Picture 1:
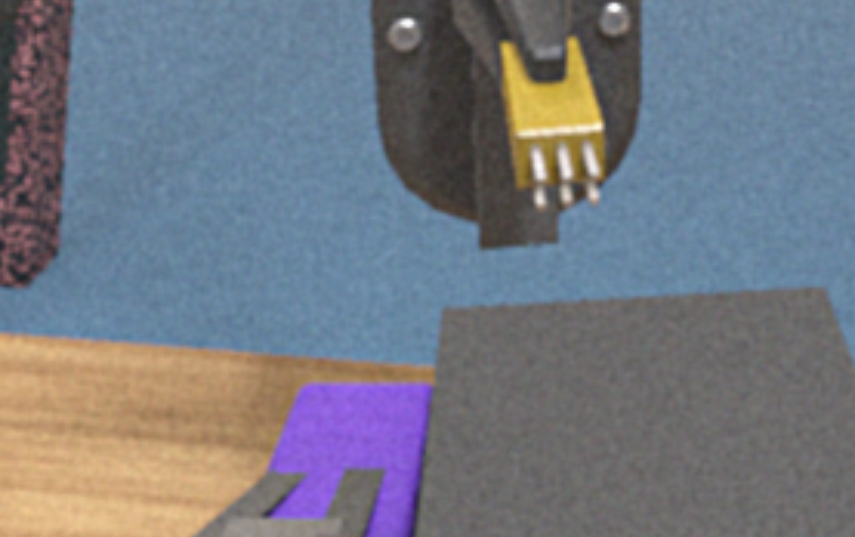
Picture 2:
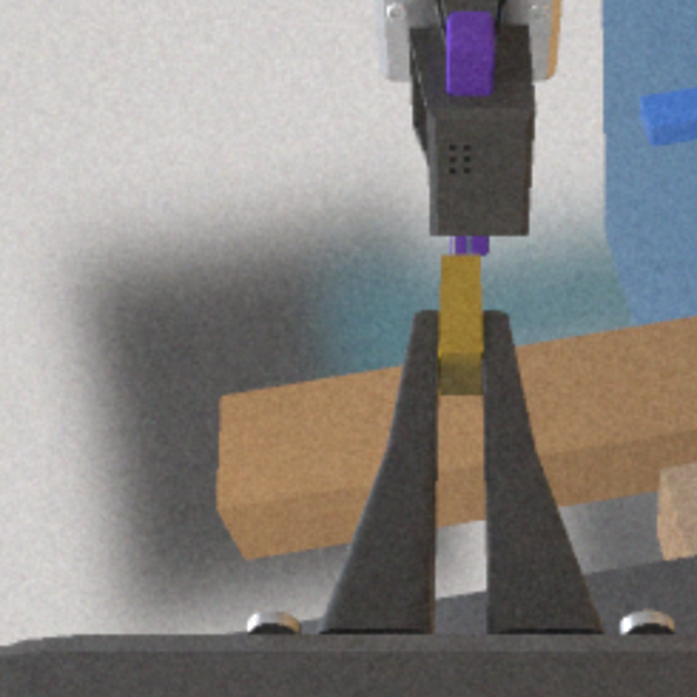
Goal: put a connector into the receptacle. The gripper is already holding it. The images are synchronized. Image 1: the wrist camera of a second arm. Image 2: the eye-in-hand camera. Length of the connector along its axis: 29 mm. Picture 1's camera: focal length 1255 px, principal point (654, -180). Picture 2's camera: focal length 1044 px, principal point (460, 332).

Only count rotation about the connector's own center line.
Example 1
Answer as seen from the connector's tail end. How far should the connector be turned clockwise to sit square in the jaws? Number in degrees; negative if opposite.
0
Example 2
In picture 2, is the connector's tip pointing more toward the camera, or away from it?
away
